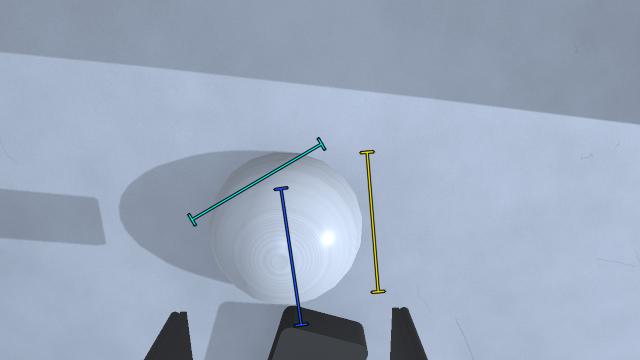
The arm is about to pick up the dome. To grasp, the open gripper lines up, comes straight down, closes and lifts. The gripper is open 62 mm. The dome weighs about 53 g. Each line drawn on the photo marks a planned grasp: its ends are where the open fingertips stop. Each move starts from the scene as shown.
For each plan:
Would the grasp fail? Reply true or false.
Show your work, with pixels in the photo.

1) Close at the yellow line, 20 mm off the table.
Open fingertips: (367, 152) and (378, 291)
Way in: clear.
The fingers overlap it by 3 mm from their tips.
They only catch its edge, so the first finger pushes it aside.
Answer: true

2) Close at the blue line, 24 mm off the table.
Open fingertips: (280, 188) and (301, 324)
Way in: clear.
The fingers overlap it by 11 mm from their tips.
They meet a corner or a slope.
That's too steep for friction to hold.
Answer: true
